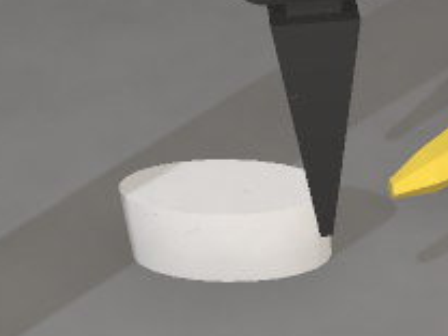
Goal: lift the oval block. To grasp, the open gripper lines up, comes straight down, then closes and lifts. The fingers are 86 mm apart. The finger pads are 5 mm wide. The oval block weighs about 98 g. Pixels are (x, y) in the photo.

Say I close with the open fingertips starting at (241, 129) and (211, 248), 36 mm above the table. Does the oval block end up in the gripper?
Yes
